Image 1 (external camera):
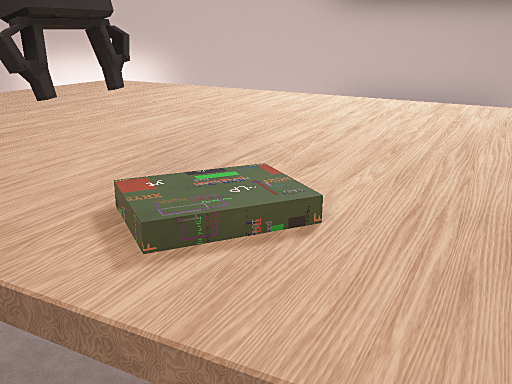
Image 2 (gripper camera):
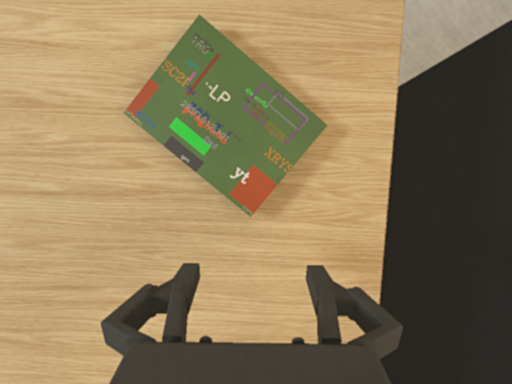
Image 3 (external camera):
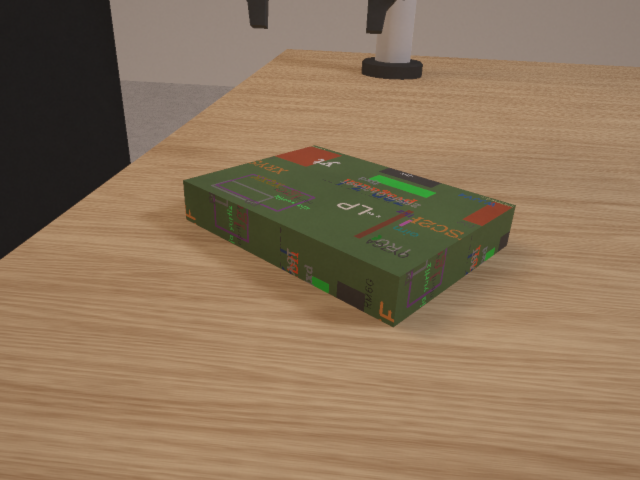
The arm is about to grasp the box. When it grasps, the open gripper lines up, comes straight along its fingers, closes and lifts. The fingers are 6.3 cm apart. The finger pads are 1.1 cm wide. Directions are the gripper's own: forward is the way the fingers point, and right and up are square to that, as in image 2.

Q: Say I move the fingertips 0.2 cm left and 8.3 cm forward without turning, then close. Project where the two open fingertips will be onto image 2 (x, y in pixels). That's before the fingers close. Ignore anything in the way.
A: (217, 212) and (286, 213)

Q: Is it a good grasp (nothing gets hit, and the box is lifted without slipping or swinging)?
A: No

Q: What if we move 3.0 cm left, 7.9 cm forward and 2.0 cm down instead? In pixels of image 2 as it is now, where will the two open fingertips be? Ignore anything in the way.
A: (186, 234) and (255, 235)

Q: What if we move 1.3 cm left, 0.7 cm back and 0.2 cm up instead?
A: (174, 275) and (285, 276)

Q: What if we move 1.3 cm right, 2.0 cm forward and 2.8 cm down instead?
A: (226, 286) and (315, 287)

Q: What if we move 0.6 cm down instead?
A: (200, 279) and (305, 280)

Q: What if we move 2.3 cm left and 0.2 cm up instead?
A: (161, 267) and (267, 268)

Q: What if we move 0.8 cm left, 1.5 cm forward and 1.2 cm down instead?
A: (193, 270) and (287, 272)
